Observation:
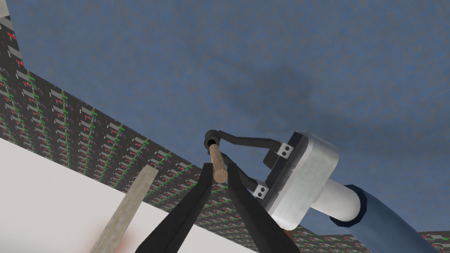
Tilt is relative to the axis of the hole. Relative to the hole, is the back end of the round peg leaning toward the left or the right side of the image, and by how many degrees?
Toward the right side, 6 degrees
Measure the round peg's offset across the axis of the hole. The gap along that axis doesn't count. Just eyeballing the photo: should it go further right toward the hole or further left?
It should go further left.
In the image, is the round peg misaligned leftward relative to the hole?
No
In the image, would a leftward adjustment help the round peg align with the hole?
Yes
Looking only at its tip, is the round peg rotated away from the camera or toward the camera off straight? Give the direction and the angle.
Away from the camera, 3°
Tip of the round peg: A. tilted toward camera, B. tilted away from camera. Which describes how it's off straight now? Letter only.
B
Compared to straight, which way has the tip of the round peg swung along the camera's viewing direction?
Away from the camera
